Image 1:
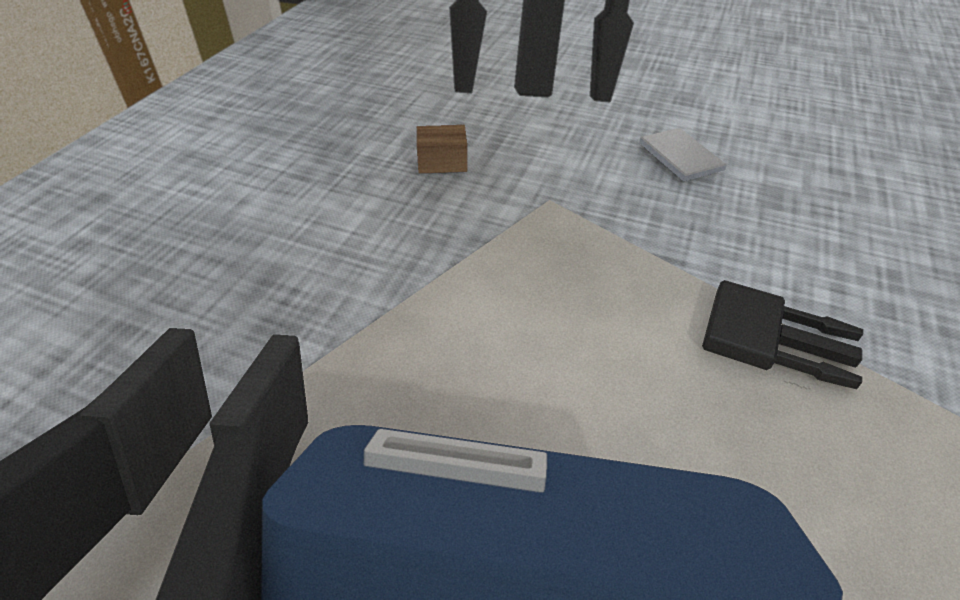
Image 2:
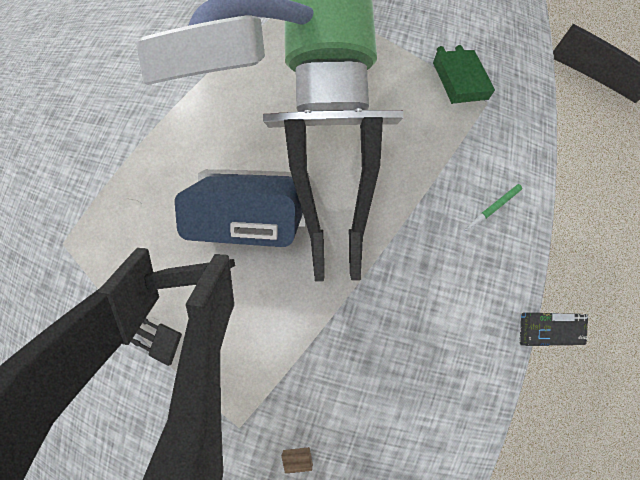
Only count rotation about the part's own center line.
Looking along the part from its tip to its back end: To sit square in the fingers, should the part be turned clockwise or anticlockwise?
Anticlockwise
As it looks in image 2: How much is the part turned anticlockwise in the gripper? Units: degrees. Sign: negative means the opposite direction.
12
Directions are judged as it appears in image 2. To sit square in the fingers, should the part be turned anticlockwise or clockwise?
Clockwise
